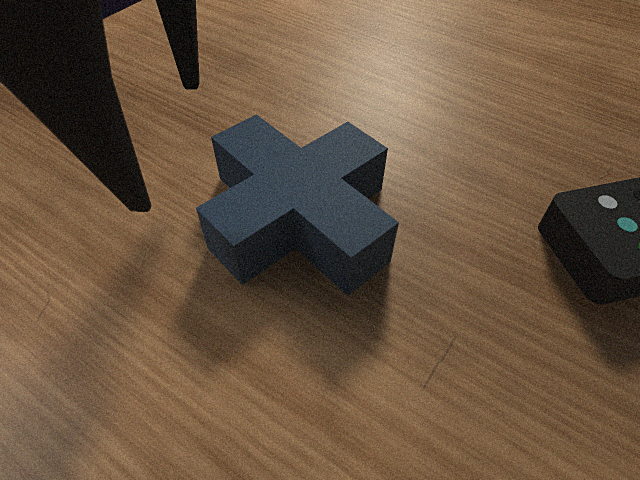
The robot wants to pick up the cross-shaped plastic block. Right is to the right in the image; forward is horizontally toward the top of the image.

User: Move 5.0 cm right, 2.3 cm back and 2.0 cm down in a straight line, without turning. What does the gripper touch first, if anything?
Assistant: The cross-shaped plastic block
